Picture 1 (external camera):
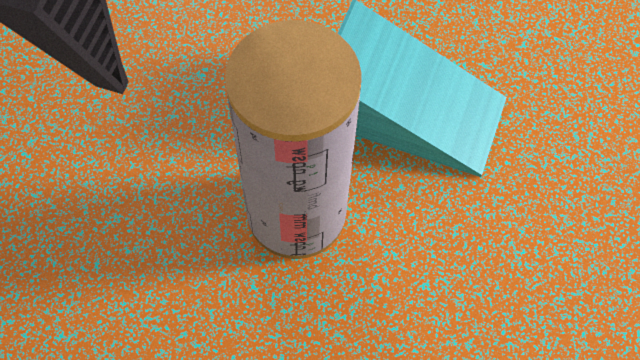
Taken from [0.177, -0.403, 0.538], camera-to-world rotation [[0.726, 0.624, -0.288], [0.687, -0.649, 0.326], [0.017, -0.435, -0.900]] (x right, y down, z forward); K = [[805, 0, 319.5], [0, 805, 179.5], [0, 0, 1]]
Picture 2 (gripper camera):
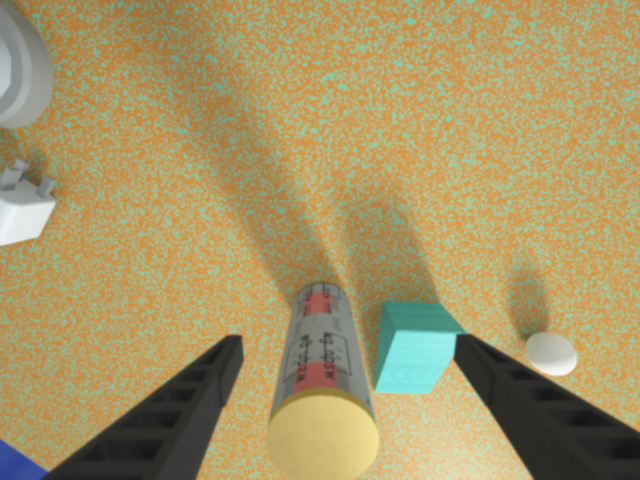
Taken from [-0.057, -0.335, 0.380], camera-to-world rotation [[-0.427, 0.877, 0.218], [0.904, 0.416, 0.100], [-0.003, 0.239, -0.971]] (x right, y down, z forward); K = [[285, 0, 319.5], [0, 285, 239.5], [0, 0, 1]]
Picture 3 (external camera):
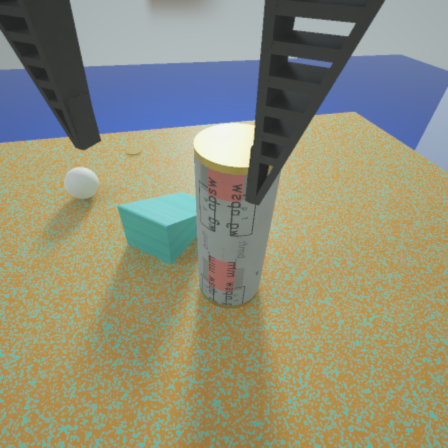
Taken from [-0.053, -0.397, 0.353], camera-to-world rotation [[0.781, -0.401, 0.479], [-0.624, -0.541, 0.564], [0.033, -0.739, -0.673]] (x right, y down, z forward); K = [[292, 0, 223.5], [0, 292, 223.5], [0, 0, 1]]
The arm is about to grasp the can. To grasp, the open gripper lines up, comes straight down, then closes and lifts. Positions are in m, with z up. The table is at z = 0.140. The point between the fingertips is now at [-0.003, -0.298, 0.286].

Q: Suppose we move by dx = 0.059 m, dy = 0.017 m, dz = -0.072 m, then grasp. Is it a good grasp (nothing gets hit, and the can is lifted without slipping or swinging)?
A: Yes

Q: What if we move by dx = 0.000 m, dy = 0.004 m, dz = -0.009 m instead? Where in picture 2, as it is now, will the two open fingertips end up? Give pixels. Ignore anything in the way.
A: [257, 337] and [451, 336]

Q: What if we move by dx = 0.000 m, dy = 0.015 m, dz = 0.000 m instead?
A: [280, 362] and [488, 361]

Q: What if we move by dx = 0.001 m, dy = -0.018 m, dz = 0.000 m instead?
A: [197, 332] and [410, 331]

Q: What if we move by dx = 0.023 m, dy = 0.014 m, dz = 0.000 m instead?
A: [255, 407] and [453, 407]

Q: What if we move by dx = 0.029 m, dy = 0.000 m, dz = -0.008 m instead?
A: [223, 391] and [409, 390]

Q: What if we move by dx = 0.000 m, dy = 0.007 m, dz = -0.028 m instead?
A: [271, 317] and [439, 316]

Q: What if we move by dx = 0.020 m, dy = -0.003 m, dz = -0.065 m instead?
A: [254, 306] and [383, 305]

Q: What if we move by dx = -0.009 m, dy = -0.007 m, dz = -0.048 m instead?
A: [261, 273] and [410, 272]
